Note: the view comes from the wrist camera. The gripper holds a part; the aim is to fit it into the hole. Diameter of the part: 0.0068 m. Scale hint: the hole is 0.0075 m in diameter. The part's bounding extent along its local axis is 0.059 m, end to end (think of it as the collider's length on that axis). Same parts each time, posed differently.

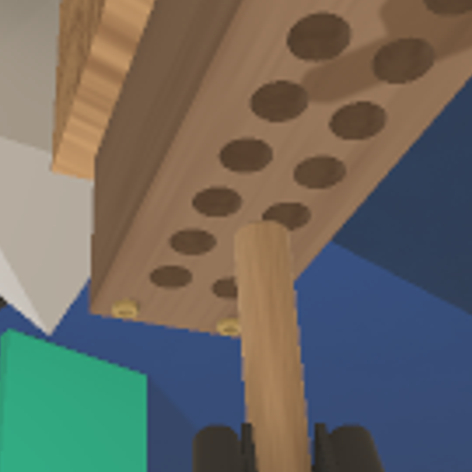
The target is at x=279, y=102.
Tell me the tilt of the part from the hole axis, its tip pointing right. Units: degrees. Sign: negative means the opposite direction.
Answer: -3
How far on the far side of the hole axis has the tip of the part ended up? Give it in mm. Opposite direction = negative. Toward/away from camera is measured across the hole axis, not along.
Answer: 2.1
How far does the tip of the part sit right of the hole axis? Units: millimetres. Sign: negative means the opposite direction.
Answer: -2.9
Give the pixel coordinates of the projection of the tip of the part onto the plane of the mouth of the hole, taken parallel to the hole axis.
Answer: x=257, y=115
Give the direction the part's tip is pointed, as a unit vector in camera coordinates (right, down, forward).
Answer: [-0.05, -0.94, 0.33]

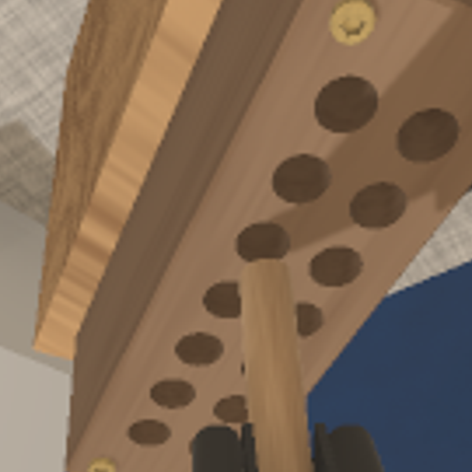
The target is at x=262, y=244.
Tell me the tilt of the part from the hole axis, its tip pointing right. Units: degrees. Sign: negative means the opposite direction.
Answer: 0
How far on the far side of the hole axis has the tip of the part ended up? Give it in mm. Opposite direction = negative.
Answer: 0.0
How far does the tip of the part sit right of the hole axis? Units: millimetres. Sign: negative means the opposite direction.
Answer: 0.0
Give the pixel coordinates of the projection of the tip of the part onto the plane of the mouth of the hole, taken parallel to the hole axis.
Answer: x=262, y=244
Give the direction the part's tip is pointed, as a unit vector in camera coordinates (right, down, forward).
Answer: [-0.01, -0.82, 0.57]

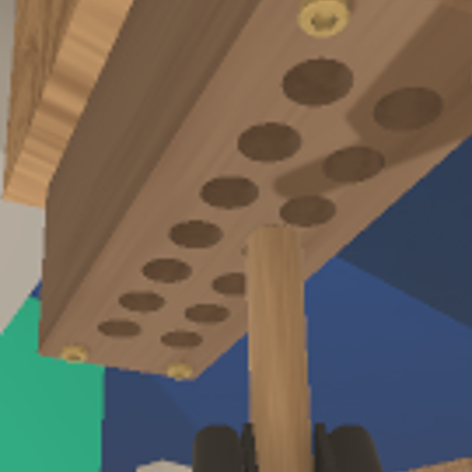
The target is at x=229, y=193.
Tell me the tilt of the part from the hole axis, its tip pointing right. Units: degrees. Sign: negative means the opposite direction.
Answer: -1
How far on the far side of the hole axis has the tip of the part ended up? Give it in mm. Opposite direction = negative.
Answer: 0.5
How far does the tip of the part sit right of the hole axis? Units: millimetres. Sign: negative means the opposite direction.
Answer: 5.4
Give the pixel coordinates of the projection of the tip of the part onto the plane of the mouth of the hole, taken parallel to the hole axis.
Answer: x=272, y=194
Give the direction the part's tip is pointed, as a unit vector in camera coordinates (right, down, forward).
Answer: [0.00, -0.93, 0.36]

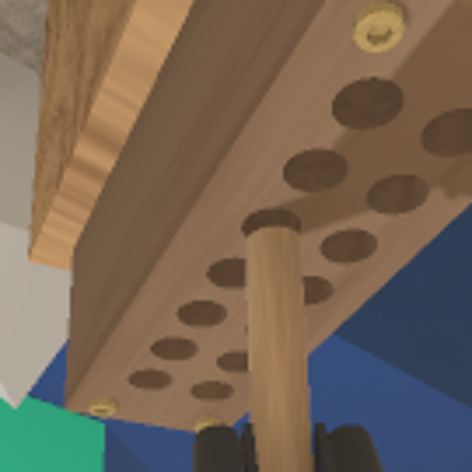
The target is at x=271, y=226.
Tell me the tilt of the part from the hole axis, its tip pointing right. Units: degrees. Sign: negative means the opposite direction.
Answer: 0
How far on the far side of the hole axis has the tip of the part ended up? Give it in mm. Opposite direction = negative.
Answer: -0.1
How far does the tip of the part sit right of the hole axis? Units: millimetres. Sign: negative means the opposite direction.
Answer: 0.2
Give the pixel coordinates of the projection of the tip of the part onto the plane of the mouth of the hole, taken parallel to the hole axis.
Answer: x=272, y=226
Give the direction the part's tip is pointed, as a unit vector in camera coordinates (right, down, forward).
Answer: [0.00, -0.93, 0.37]

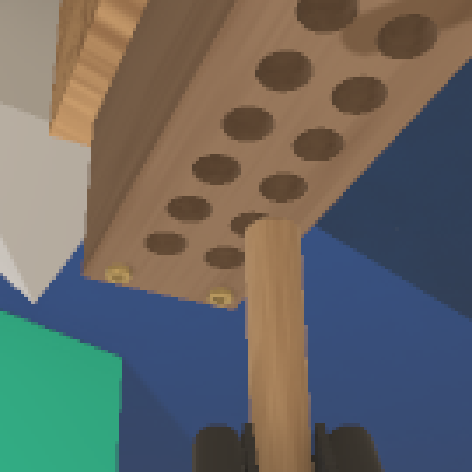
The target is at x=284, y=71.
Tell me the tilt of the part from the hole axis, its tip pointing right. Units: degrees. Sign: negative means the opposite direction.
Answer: -2
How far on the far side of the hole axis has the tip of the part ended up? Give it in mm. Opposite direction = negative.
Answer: 0.1
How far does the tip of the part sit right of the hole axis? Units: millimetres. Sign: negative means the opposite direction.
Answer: -1.6
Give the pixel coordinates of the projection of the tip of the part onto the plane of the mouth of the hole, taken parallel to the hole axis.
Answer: x=272, y=72
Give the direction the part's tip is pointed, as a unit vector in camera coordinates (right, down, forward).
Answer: [-0.01, -0.95, 0.30]

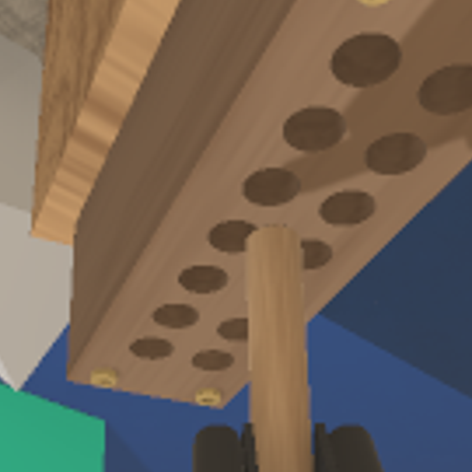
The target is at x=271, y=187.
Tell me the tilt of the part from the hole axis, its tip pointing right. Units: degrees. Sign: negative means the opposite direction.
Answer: 0
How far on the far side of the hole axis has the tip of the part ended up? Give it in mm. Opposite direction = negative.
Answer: 0.0
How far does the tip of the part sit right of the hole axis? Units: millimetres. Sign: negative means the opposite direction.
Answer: 0.0
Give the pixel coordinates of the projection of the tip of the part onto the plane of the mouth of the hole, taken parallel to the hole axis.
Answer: x=271, y=187
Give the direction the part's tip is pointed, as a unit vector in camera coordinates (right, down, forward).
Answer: [0.00, -0.93, 0.36]

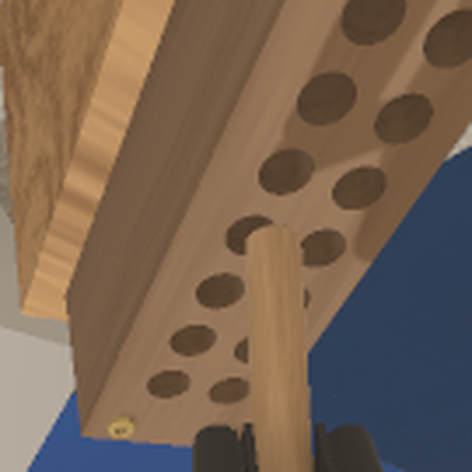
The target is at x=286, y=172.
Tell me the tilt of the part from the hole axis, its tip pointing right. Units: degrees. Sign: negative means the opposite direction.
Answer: 11
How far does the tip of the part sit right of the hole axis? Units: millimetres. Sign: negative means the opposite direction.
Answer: -3.9
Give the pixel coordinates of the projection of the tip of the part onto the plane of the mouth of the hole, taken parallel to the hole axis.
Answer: x=257, y=180
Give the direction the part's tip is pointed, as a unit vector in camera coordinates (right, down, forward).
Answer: [0.00, -0.93, 0.36]

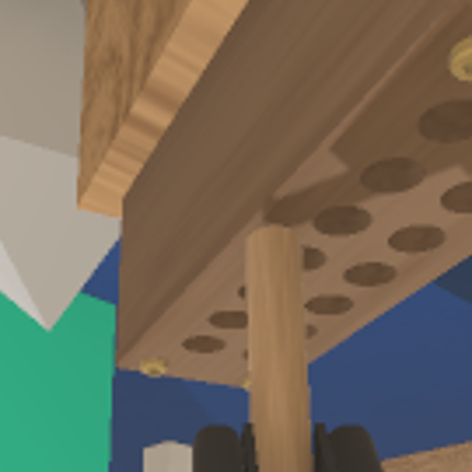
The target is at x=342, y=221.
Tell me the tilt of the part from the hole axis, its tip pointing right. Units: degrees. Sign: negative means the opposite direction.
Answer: -2
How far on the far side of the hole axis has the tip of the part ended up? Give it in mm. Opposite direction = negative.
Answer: -1.7
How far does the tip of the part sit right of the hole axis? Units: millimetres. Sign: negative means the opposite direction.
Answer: -8.6
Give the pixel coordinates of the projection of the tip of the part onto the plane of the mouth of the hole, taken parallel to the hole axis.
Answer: x=273, y=217
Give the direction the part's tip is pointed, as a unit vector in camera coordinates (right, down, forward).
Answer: [0.00, -0.93, 0.36]
